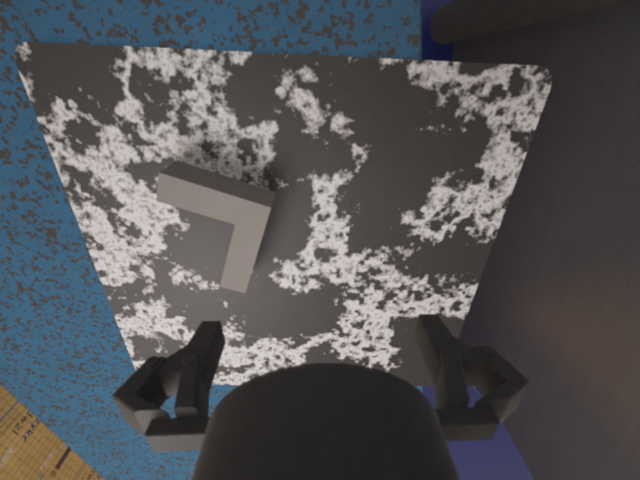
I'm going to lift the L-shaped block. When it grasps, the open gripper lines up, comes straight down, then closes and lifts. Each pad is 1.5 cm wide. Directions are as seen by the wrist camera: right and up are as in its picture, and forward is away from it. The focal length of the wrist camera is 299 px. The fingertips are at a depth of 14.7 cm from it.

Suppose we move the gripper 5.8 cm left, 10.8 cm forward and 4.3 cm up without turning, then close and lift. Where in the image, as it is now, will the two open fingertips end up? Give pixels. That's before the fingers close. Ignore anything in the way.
(196, 242) and (307, 239)

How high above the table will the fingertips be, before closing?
1.3 cm

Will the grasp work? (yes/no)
yes

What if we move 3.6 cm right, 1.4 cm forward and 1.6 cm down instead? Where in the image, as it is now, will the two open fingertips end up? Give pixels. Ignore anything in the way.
(298, 353) and (474, 348)

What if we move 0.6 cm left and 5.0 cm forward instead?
(238, 308) and (382, 304)

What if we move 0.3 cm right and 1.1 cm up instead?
(230, 309) and (423, 302)

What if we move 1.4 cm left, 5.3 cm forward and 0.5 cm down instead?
(228, 315) and (370, 310)

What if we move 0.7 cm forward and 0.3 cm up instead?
(227, 322) and (412, 316)

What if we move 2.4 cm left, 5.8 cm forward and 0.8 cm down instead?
(215, 317) and (354, 313)

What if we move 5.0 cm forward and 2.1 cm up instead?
(247, 276) and (391, 272)
